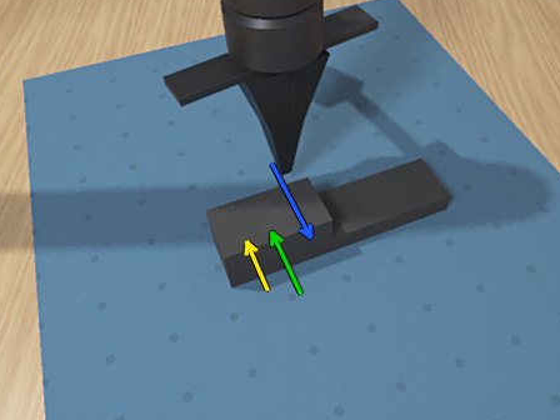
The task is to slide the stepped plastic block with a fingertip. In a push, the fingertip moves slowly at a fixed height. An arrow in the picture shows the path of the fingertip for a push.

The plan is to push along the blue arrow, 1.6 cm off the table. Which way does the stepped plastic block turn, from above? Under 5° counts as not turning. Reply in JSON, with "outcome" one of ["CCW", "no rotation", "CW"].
{"outcome": "CCW"}
